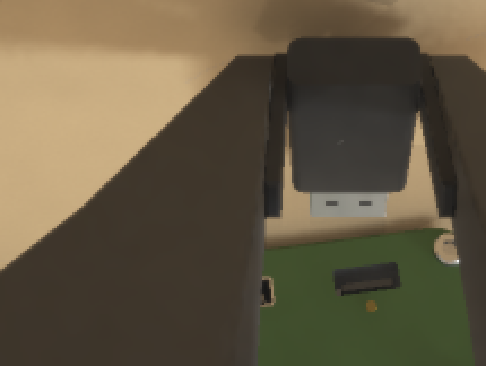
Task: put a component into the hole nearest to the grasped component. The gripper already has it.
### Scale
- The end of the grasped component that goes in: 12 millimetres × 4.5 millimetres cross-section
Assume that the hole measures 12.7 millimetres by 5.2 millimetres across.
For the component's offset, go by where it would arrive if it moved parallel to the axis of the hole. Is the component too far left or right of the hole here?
left

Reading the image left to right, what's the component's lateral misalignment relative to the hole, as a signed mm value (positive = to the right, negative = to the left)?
-4.3 mm

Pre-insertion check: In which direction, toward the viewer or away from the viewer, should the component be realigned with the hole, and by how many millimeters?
Away from the viewer, 1.4 mm

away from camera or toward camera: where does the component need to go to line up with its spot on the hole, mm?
away from camera, 1.4 mm

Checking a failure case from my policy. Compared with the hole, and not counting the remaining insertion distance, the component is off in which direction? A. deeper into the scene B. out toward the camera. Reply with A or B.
B

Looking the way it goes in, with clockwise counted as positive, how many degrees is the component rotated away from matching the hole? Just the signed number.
+7

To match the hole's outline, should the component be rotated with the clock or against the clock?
against
